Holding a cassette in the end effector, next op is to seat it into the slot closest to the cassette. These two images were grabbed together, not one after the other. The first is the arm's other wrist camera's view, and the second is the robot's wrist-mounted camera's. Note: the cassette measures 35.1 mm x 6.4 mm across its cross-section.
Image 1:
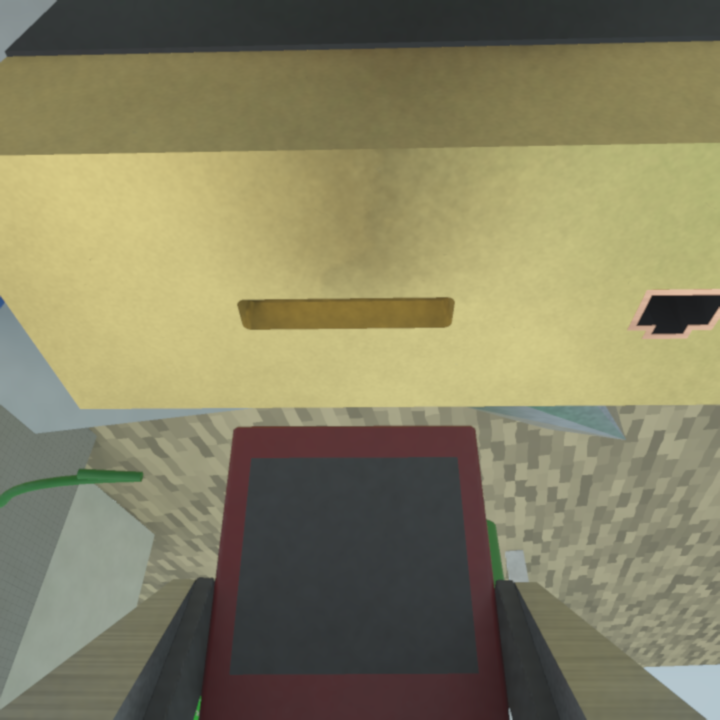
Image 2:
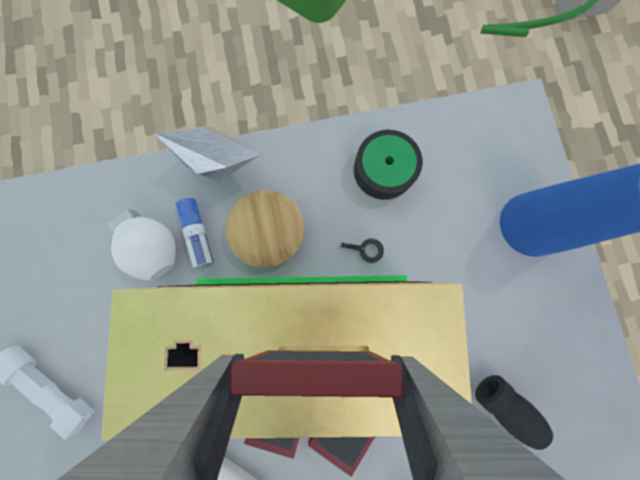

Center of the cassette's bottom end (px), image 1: (354, 433)
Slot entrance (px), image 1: (346, 314)
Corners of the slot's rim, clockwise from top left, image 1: (235, 299), (455, 297), (451, 327), (243, 330)
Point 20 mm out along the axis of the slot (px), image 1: (342, 412)
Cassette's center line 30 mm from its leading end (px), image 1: (354, 662)
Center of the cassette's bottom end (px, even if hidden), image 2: (319, 360)
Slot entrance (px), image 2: (323, 355)
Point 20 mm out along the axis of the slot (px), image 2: (324, 372)
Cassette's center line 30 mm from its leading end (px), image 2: (316, 375)
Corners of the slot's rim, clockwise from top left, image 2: (278, 346), (369, 345), (370, 364), (278, 366)
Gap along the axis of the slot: 21.2 mm
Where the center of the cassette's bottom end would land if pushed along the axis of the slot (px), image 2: (319, 345)
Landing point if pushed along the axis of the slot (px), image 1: (356, 329)

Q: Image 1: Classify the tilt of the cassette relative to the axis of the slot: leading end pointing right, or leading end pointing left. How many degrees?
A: Left, 1 degree

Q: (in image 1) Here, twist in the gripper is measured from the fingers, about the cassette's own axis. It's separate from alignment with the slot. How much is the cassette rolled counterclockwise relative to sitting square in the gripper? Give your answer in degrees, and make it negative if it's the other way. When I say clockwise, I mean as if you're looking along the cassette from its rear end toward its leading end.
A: 0

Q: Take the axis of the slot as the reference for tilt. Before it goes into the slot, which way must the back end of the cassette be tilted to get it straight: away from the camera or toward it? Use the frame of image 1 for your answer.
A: The back end must be tilted 10° toward the camera.

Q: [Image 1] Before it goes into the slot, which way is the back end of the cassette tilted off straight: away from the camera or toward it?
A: The back end is tilted 10° away from the camera.

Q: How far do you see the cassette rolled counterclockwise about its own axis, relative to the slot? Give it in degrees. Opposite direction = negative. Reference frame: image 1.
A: -1

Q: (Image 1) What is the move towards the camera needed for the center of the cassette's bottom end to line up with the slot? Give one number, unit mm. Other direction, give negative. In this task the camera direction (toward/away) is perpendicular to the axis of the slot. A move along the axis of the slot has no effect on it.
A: 3.7

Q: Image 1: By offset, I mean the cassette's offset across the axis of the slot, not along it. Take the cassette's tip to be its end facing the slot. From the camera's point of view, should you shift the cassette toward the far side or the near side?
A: The near side
